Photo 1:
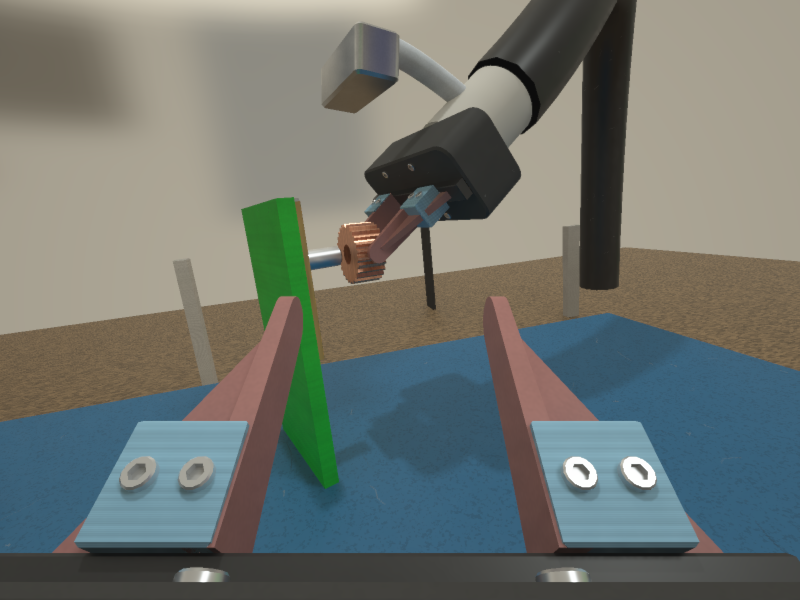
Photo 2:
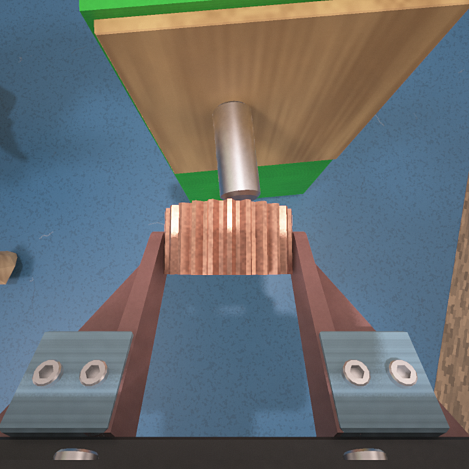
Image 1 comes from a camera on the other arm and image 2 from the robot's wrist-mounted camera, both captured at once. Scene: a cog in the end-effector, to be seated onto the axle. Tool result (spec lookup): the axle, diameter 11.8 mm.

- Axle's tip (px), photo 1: [338, 255]
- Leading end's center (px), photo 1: [347, 254]
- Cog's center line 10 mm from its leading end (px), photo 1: [362, 252]
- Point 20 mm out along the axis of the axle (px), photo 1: [368, 250]
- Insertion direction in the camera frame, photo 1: [-0.83, 0.21, -0.52]
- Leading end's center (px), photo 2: [228, 213]
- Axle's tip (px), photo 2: [240, 199]
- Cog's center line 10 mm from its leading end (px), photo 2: [228, 248]
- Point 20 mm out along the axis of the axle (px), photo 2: [247, 268]
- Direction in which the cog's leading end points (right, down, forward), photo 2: [0.00, -0.99, 0.11]
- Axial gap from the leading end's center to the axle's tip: 0.0038 m
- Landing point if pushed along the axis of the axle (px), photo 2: [227, 200]
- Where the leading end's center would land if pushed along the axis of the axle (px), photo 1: [341, 255]
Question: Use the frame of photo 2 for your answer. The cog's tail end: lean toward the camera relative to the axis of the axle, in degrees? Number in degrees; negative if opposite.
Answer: -1
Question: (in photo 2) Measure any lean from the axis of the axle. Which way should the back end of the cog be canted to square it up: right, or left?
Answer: It should be canted right.
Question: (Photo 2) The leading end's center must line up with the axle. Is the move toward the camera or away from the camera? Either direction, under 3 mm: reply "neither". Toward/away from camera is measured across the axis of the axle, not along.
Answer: neither
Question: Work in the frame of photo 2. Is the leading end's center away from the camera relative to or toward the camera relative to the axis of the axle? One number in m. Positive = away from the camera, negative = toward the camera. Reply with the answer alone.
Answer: -0.0003
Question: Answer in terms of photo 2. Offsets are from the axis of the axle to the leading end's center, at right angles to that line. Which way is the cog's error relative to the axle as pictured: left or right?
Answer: Left
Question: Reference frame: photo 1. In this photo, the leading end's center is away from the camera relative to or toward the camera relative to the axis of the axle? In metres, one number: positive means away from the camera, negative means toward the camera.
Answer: -0.0038
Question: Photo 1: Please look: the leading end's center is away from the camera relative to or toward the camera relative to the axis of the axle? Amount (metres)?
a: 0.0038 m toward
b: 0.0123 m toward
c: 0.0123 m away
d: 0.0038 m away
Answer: a
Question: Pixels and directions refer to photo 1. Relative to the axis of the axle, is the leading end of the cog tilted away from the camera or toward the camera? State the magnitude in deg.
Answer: 5° away
